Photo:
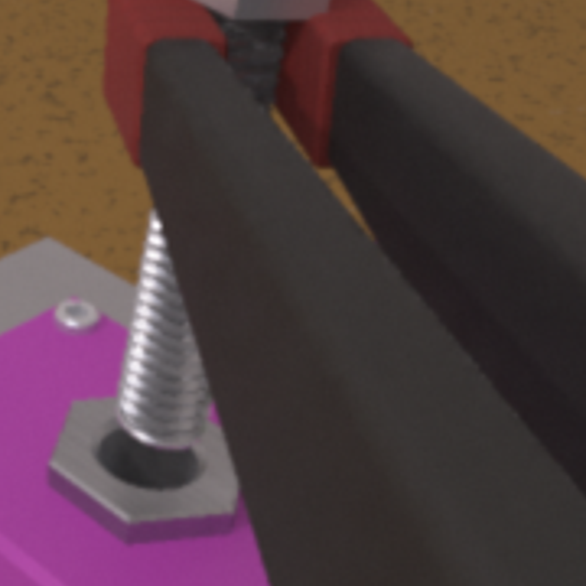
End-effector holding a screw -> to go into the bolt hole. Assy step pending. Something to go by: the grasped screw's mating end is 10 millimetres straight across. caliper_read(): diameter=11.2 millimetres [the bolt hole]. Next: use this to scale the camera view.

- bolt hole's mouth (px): [148, 451]
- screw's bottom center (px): [159, 419]
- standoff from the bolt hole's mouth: 7 mm
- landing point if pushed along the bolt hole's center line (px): [155, 473]

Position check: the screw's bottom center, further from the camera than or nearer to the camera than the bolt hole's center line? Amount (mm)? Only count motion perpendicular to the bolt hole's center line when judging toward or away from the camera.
4 mm nearer

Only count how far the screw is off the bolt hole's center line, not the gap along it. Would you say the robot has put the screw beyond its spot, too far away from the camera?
No

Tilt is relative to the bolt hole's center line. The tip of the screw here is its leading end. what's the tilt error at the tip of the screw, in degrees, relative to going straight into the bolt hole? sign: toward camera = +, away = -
-3°

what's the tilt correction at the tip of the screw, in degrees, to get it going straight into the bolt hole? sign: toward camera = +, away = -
+3°

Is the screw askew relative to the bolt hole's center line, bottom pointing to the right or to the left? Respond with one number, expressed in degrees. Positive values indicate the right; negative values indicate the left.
-5

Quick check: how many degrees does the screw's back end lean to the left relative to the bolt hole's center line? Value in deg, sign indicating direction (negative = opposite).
-5
